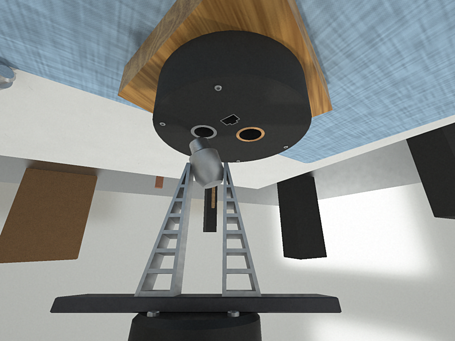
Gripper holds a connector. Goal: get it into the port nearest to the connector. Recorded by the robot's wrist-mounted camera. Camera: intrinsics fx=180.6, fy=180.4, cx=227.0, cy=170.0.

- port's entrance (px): (203, 132)
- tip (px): (198, 140)
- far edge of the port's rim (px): (203, 137)
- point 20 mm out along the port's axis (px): (202, 154)
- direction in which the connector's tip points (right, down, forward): [-0.34, -0.89, 0.31]
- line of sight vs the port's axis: 59°
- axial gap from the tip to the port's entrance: 10.6 mm
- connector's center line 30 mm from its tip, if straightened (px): (196, 176)
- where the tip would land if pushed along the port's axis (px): (198, 129)
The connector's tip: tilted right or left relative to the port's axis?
left
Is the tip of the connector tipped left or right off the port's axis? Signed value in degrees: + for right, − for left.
-19
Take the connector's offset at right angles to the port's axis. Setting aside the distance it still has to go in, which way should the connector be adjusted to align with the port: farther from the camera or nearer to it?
Farther
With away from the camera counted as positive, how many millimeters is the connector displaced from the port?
-4.1 mm
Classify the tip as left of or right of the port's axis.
left
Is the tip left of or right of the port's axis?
left
